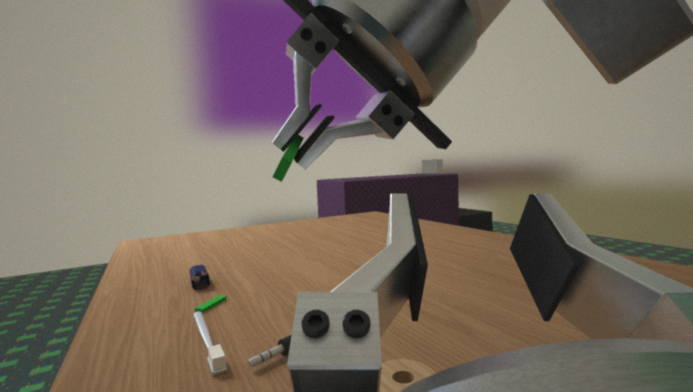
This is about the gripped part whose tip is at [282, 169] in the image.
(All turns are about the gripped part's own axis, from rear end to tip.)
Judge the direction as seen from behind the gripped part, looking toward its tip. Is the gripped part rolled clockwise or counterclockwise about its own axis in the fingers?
clockwise
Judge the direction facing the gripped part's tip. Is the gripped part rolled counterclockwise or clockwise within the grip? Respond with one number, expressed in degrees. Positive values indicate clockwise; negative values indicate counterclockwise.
-13
